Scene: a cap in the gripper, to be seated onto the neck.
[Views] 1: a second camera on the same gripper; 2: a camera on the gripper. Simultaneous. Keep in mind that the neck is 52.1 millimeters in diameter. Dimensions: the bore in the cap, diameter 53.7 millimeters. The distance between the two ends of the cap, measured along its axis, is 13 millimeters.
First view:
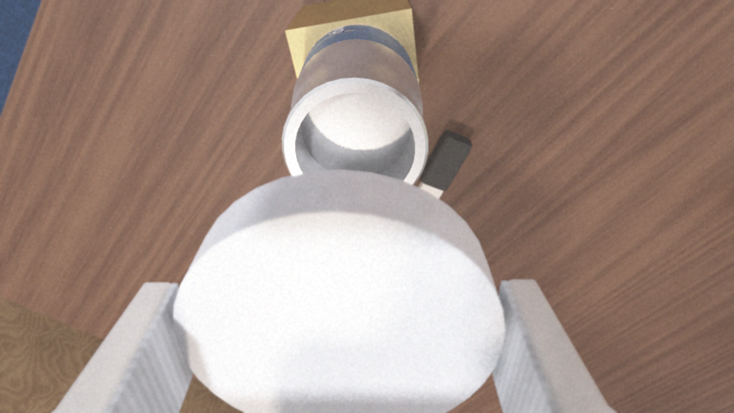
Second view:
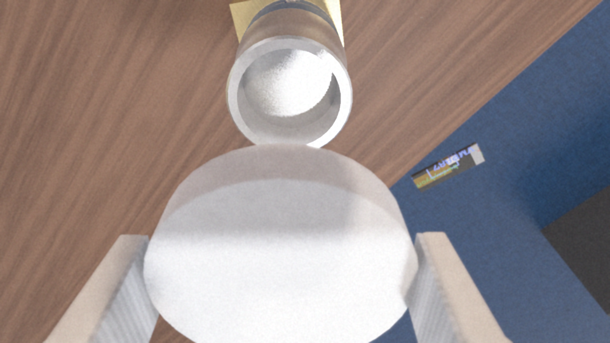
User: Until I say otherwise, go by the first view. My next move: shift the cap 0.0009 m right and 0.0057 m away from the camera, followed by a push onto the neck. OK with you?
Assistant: Yes. It's already straight, so go ahead.
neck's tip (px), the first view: (355, 151)
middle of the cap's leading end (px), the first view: (343, 294)
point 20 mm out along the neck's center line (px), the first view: (353, 180)
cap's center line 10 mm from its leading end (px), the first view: (340, 334)
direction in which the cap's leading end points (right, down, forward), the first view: [0.01, -0.55, 0.83]
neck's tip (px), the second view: (289, 101)
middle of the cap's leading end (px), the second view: (284, 246)
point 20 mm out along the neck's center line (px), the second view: (288, 123)
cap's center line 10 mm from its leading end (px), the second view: (283, 279)
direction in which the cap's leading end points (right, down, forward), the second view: [-0.02, -0.55, 0.83]
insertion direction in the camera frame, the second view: [-0.01, -0.55, 0.83]
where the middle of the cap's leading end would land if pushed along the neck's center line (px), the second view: (290, 114)
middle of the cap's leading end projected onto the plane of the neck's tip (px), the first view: (353, 136)

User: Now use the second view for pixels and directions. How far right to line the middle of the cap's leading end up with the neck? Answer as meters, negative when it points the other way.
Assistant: -0.0010

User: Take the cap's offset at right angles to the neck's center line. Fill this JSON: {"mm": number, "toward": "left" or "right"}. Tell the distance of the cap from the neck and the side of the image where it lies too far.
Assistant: {"mm": 1.0, "toward": "right"}
